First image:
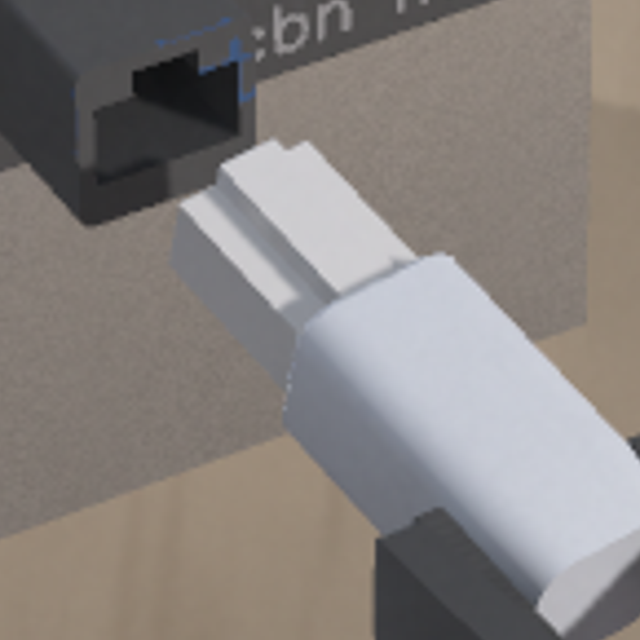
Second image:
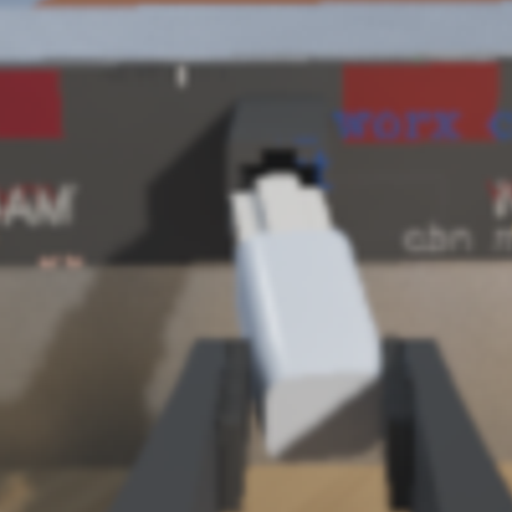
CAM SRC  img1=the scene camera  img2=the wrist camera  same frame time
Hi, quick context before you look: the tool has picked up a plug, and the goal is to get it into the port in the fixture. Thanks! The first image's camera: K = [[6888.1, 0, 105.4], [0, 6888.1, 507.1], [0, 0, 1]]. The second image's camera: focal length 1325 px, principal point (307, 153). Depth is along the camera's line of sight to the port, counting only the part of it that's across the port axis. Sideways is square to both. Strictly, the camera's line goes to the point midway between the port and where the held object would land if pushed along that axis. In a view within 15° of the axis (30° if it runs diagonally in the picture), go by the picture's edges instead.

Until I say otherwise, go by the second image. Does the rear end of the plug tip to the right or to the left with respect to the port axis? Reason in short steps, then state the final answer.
Tip at (276, 211)
30 mm back along its center line: (308, 348)
If it were straight, that would be at (268, 295)
The difference has a component of 44.6 px to the right
At about 8.69 px/mm, that's 44.6 / 8.69 = 5.1 mm
Its rear end leans asin(5.1 / 30) = 10° that way, so its tip points to the left
Final answer: Right
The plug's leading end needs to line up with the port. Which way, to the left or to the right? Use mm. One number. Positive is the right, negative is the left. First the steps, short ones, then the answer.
Tip at (276, 211), port at (279, 187)
Gap along the axis ≈ 10.6 mm
Pushed straight in, it lands at (278, 187)
Its miss has a component of 1.2 px to the left
Scale that way ≈ 6.98 px/mm
Offset = 1.2 / 6.98 = 0.2 mm
Final answer: 0.2
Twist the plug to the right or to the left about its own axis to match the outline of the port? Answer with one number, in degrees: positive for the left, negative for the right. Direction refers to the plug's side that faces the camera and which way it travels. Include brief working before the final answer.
Across its tip, its midline runs from (233, 214) to (318, 208)
Matched to the port, that would run from (233, 214) to (318, 207)
So it's rolled about 1° to the right
Final answer: 1
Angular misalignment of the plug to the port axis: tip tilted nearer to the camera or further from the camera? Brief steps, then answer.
If it were straight, the plug would be seen about 19° from end-on
It's seen about 33° from end-on
Its rear end leans 33 - 19 = 14° further from the camera, so its tip points nearer to the camera
Final answer: Nearer
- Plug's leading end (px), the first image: (235, 200)
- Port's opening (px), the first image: (167, 123)
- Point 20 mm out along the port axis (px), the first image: (302, 269)
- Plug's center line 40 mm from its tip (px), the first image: (583, 575)
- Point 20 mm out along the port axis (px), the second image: (275, 234)
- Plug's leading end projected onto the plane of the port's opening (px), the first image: (165, 124)
